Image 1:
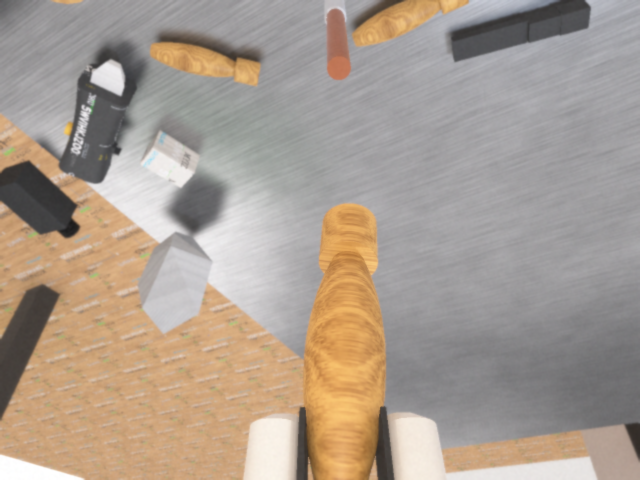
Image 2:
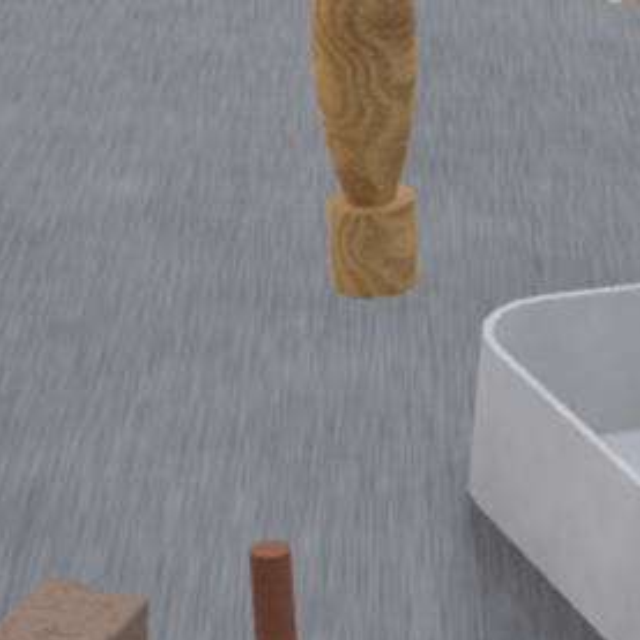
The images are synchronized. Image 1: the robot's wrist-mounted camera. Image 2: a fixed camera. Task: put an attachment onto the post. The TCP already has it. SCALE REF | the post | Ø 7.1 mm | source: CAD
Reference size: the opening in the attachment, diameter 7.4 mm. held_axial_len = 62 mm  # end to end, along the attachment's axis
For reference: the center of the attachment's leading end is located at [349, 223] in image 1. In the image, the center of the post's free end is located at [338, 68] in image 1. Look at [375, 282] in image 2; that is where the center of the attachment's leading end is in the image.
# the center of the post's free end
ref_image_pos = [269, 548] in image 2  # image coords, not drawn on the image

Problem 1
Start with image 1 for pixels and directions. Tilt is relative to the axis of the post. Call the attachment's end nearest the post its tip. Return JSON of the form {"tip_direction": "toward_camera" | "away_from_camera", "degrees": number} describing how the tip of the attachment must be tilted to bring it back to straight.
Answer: {"tip_direction": "away_from_camera", "degrees": 2}
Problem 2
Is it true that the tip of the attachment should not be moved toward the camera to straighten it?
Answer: Yes
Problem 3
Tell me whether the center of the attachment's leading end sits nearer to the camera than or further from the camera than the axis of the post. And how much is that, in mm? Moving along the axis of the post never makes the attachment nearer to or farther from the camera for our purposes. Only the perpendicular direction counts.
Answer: 21.4 mm further
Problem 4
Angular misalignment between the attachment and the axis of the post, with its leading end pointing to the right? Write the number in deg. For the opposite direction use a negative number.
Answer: +4
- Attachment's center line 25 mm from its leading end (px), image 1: [346, 301]
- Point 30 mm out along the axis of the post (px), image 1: [342, 113]
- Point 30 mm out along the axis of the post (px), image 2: [257, 376]
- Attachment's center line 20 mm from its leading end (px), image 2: [369, 158]
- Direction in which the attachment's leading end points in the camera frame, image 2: [0.11, 0.87, 0.48]
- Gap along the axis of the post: 47.2 mm
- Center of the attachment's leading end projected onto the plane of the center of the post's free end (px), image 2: [389, 564]
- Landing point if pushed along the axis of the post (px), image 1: [343, 133]
